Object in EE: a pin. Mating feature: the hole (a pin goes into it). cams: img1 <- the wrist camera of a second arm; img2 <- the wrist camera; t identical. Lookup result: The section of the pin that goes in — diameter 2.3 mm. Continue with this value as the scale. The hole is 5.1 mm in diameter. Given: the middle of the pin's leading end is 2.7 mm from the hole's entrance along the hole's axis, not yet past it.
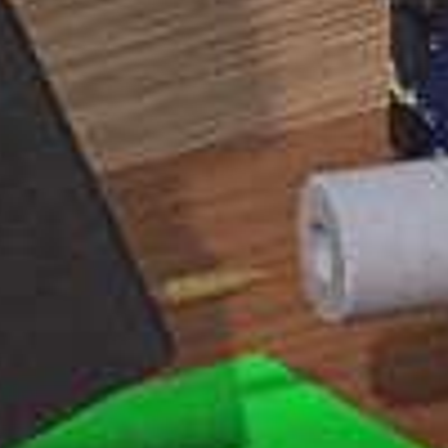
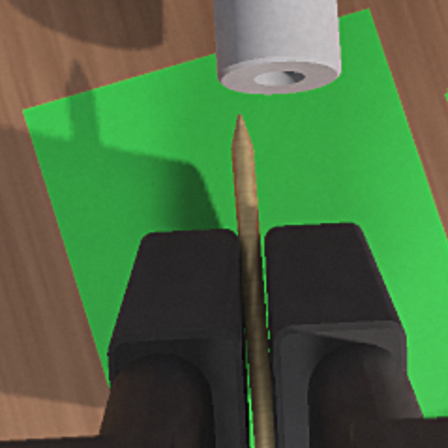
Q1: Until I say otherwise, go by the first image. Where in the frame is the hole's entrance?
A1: [320, 251]
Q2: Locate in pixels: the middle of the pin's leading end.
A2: [273, 272]
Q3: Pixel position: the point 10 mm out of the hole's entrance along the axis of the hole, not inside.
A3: [202, 268]
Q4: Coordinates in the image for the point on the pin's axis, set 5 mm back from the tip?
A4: [215, 285]
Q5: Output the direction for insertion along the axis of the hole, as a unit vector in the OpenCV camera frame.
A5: [0.94, -0.12, 0.31]
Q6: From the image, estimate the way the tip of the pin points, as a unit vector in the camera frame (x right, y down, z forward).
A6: [0.93, -0.19, 0.31]
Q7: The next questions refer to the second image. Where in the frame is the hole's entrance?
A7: [279, 78]
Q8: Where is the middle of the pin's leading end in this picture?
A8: [239, 114]
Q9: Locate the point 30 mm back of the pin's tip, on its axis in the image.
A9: [262, 409]
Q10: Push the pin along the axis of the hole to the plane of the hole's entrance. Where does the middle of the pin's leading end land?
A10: [237, 88]
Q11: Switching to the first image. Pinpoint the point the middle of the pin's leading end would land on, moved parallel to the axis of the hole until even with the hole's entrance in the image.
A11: [305, 268]
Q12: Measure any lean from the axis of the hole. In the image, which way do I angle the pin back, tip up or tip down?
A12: Tip down
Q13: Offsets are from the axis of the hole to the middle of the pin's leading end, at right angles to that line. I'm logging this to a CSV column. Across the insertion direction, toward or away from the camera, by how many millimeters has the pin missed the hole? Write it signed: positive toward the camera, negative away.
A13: -4.9
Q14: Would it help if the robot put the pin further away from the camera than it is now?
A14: No
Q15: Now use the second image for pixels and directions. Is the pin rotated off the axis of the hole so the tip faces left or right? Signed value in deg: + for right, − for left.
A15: -1
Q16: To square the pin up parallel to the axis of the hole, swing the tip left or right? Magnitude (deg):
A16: right, 1°
